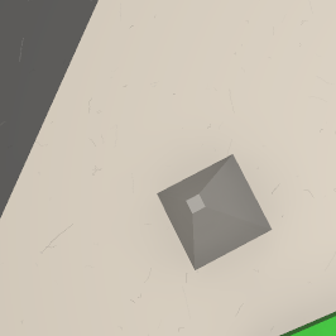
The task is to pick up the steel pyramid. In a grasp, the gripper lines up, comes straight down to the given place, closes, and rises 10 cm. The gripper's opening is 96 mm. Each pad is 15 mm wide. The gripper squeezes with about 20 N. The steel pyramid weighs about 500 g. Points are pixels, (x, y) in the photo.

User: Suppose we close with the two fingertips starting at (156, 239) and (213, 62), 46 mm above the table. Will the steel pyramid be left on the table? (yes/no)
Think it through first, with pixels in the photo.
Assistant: Way in: clear.
The fingers overlap it by 10 mm from their tips.
They only catch its edge, so the first finger pushes it aside.
Answer: yes
